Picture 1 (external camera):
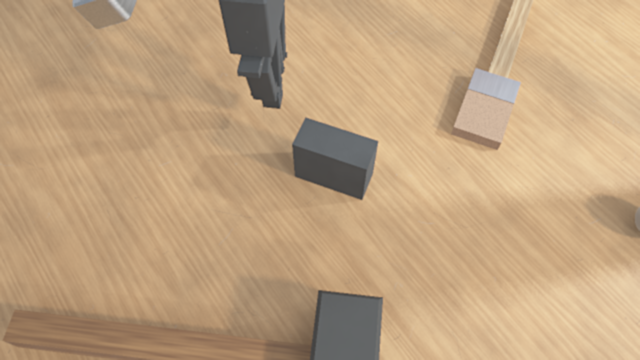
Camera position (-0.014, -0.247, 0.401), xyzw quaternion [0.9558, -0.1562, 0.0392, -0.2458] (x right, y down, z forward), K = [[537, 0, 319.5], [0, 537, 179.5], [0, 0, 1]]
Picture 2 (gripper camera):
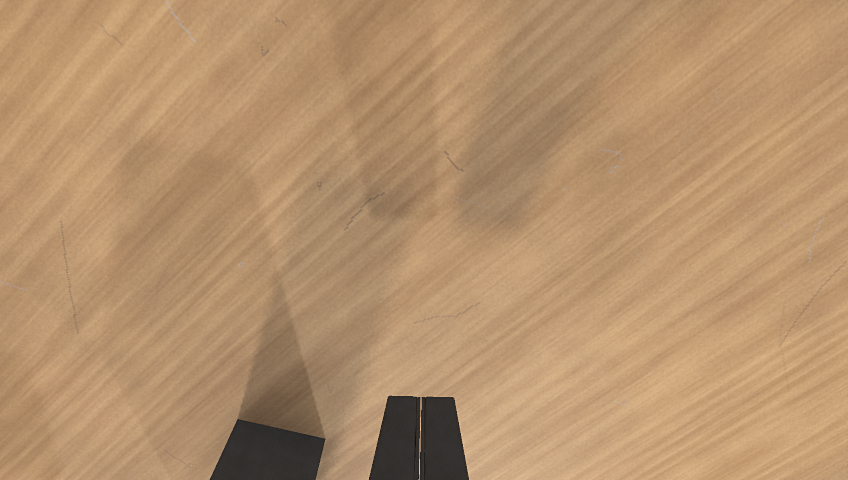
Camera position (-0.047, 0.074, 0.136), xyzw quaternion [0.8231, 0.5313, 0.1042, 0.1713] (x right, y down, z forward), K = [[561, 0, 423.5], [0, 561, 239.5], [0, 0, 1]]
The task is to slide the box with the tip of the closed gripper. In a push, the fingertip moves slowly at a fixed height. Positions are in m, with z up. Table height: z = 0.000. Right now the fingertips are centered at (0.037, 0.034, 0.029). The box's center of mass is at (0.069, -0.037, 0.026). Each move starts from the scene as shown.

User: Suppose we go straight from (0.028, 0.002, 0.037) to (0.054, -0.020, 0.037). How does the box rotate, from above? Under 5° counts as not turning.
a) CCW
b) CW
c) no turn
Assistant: c

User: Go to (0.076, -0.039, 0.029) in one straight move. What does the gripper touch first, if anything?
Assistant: The box

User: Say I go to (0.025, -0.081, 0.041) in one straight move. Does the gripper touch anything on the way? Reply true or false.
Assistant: true
